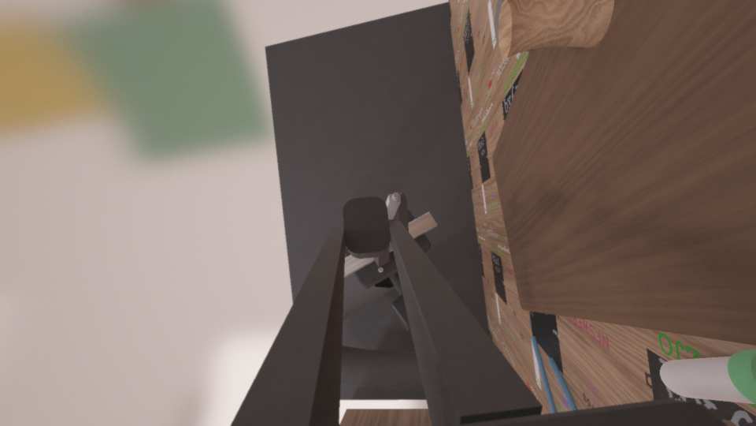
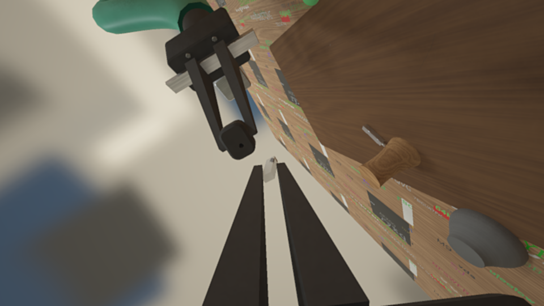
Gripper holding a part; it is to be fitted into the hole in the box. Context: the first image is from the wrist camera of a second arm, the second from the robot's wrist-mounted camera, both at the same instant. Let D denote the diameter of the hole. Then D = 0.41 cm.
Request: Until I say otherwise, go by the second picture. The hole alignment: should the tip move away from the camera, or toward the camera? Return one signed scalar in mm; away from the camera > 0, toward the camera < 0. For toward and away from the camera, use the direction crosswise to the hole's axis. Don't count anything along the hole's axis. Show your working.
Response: The second picture: tip at [272, 158], hole at [241, 145]
The first picture: tip at [396, 194], hole at [369, 225]
Let g be the gap along the axis, d the offset away from the second picture's camera, and s the offset to the right in the second picture
s ≈ 26.1 mm
In the second picture it looks 2.9 mm out along the axis: 0.31 g + 0.92 d - 0.23 s = 2.9
In the first picture it looks -17.1 mm out along the axis: 0.29 g - 0.81 d - 0.51 s = -17.1
Solving: g = 7.2 mm, d = 7.3 mm
Final answer: -7.3

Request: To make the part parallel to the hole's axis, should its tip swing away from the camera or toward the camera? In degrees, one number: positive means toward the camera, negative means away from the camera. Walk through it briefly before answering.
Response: Tip at [272, 158]
30 mm back along its center line: [268, 174]
If it were straight, that would be at [275, 174]
The difference has a component of 1.0 px away from the camera
At about 1.35 px/mm, that's 1.0 / 1.35 = 0.7 mm
Its tail end leans asin(0.7 / 30) = 1° that way, so its tip points toward the camera
Final answer: -1

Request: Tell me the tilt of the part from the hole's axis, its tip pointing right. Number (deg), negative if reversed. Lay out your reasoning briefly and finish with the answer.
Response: Tip at [272, 158]
30 mm back along its center line: [268, 174]
If it were straight, that would be at [275, 174]
The difference has a component of 6.2 px left
At about 1.47 px/mm, that's 6.2 / 1.47 = 4.2 mm
Its tail end leans asin(4.2 / 30) = 8° that way, so its tip points right
Final answer: 8
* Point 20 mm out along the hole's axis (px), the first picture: [370, 234]
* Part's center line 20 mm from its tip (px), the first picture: [390, 208]
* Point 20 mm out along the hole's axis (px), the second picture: [239, 153]
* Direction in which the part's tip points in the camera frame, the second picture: [0.09, -0.34, 0.93]
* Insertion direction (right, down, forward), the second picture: [-0.05, -0.33, 0.94]
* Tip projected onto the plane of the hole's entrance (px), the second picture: [272, 155]
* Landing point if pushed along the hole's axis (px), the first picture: [396, 190]

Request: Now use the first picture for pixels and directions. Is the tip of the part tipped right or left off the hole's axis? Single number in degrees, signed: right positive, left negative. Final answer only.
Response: 7

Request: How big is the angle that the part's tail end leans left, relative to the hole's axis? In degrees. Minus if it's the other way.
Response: 7
